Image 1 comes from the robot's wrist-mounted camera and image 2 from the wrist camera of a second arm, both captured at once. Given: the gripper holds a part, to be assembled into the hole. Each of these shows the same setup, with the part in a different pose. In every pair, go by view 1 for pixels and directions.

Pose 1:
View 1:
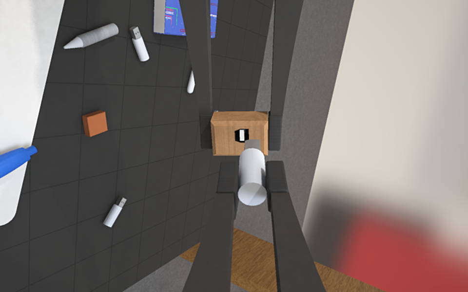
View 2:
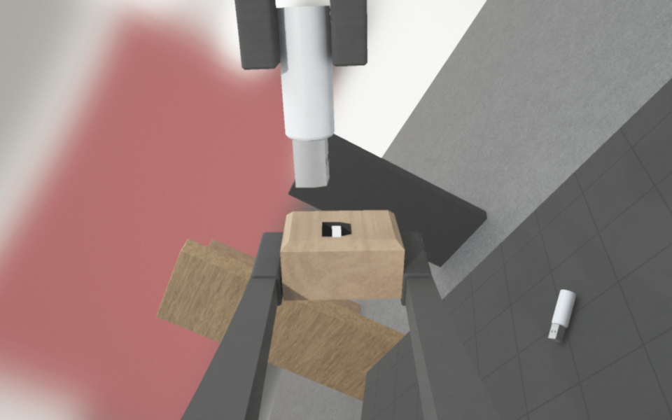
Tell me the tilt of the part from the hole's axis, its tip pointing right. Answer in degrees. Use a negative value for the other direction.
-2
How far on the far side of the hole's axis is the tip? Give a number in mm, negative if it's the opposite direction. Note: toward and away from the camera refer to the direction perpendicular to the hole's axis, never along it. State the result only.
-1
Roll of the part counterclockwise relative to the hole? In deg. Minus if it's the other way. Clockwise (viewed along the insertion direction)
-6
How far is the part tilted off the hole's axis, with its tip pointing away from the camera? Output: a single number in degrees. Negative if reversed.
-2

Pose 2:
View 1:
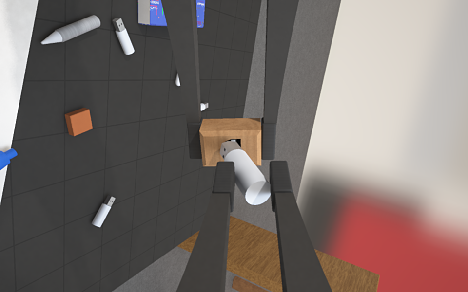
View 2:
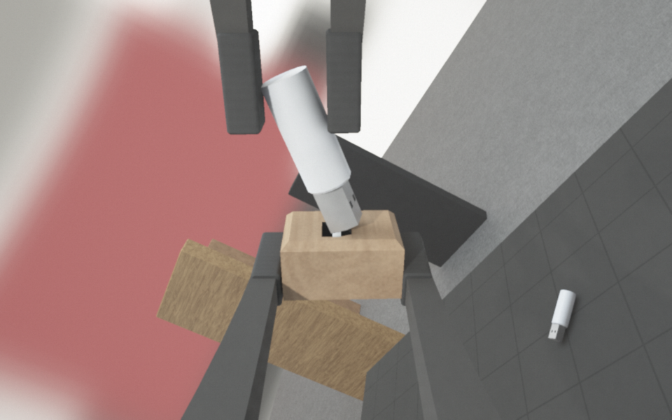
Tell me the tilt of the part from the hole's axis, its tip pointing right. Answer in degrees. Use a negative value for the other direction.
-21
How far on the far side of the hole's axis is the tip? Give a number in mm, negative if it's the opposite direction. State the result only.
0
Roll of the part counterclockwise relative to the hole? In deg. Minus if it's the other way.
-15
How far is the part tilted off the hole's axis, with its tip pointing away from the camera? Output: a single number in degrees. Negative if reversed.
3
